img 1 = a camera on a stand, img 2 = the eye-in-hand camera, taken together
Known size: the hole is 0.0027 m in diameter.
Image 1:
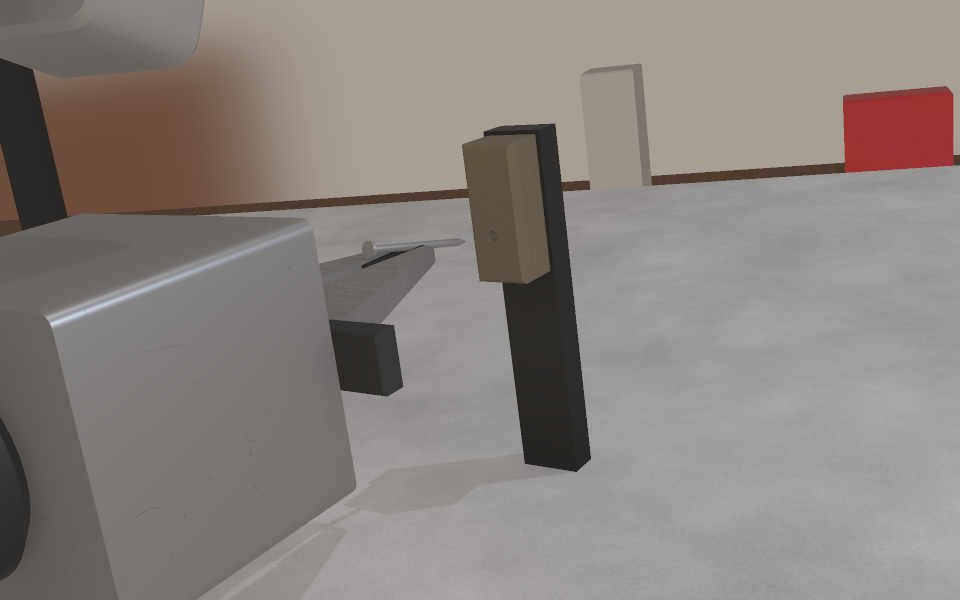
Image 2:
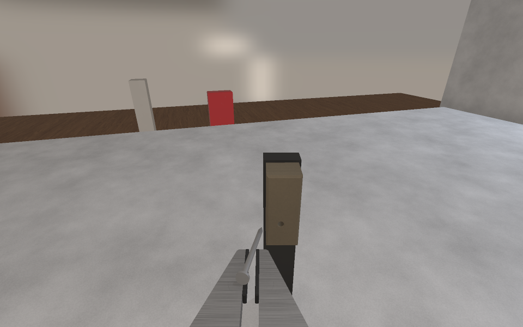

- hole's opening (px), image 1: (492, 236)
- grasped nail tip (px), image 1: (465, 241)
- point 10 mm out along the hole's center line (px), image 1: (471, 246)
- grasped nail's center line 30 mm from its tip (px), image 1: (380, 248)
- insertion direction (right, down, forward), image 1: [0.54, -0.30, 0.78]
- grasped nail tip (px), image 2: (261, 227)
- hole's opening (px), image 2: (280, 224)
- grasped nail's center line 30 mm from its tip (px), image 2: (245, 270)
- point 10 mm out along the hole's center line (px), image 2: (282, 239)
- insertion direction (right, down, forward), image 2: [0.00, -0.42, 0.91]
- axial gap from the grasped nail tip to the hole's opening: 0.2 mm
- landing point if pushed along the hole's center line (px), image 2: (261, 227)
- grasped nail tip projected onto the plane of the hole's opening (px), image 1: (466, 241)
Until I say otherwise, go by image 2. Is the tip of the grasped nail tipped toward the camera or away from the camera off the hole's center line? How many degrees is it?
away, 11 degrees
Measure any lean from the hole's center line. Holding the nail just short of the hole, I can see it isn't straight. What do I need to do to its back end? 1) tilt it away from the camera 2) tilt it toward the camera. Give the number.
1
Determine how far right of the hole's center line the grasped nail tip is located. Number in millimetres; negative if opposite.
-8.8
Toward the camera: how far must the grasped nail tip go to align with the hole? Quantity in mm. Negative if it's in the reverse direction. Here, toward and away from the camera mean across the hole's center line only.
1.1
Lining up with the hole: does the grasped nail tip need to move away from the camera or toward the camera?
toward
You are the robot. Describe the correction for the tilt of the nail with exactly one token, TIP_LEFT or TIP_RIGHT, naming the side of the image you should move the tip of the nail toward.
TIP_LEFT
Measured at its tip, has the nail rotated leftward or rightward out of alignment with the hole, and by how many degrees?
Rightward, 10°
